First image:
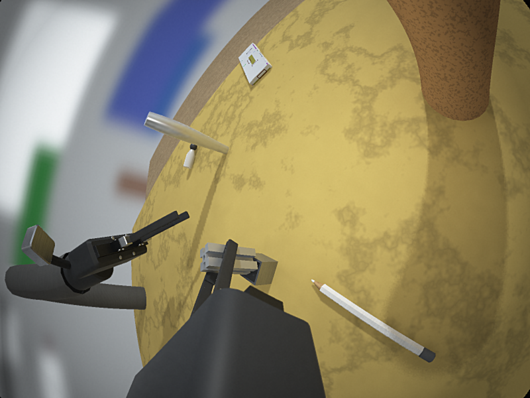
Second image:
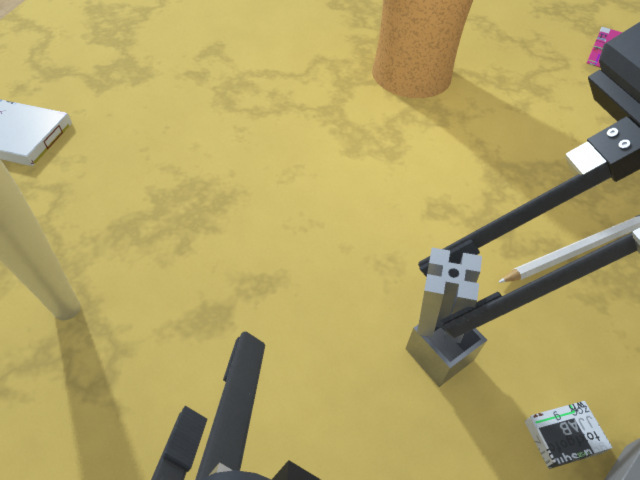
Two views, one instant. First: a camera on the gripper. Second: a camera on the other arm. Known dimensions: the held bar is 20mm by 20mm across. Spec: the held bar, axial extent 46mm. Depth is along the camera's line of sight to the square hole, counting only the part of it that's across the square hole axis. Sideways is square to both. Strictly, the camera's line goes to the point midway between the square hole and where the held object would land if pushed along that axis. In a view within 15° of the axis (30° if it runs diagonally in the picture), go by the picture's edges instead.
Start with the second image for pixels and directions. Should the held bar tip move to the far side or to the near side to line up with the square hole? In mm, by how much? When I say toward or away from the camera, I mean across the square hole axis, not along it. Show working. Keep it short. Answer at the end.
The second image: tip at (441, 319), square hole at (450, 333)
The first image: tip at (250, 262), square hole at (250, 268)
Let g be the gap along the axis, d the offset away from the second image's camera, and s the offset to the right in the second image
s ≈ -6.6 mm
In the second image it looks 4.1 mm out along the axis: 0.53 g + 0.85 d + 0.02 s = 4.1
In the first image it looks -0.5 mm out along the axis: 0.75 g - 0.67 d + 0.01 s = -0.5
Solving: g = 2.5 mm, d = 3.4 mm
Final answer: 3.4 mm to the near side

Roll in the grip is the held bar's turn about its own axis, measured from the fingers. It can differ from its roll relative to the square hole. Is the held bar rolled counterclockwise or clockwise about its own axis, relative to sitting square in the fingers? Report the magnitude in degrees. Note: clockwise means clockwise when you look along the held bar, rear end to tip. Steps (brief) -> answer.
Across its tip, its midline runs from (420, 315) to (462, 323)
Square in the fingers, that would run from (420, 323) to (461, 314)
So it's rolled about 26° clockwise
Final answer: 26 deg clockwise

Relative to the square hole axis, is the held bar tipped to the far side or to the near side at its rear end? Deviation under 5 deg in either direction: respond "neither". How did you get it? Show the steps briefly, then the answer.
If it were straight, the held bar would be seen about 33° from end-on
It's seen about 24° from end-on
Its rear end leans 33 - 24 = 9° to the near side, so its tip points to the far side
Final answer: near side
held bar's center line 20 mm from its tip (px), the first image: (231, 260)
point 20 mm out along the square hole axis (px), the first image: (233, 269)
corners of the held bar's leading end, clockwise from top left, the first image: (244, 255), (255, 248), (257, 269), (246, 274)
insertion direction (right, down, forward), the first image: [0.70, 0.21, 0.68]
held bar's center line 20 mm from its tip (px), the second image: (446, 301)
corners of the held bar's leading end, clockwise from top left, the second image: (423, 296), (465, 304), (460, 343), (416, 334)
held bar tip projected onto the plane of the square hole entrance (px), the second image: (440, 321)
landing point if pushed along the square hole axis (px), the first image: (252, 262)
